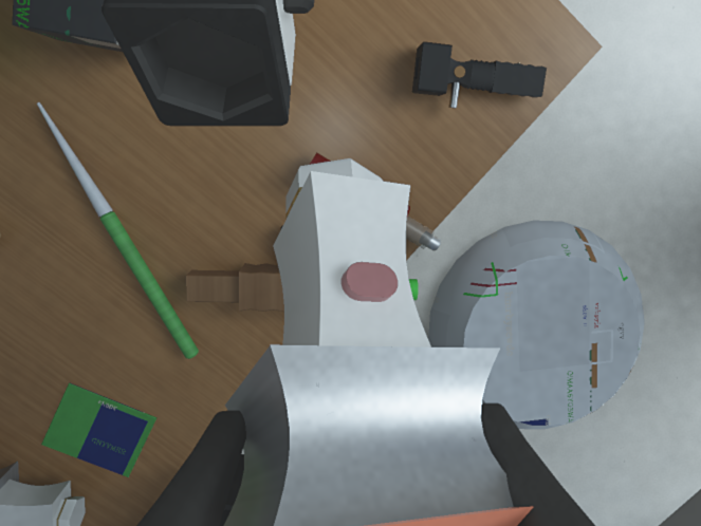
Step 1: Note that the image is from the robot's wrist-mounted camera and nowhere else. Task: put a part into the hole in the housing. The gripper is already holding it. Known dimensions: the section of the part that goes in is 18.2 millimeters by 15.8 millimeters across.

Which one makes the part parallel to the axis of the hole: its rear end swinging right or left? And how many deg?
Left, 4 degrees

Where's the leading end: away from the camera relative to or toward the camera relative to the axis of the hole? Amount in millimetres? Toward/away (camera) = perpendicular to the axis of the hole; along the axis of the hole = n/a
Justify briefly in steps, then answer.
Leading end at (334, 185), hole at (206, 75)
Gap along the axis ≈ 10.1 mm
Pushed straight in, it lands at (335, 140)
Its miss has a component of 47.4 px away from the camera
Scale that way ≈ 3.7 px/mm
Offset = 47.4 / 3.7 = 12.8 mm
Final answer: Away, 12.8 mm

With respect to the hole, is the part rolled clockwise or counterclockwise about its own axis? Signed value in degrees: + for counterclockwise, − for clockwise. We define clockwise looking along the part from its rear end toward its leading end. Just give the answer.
-21
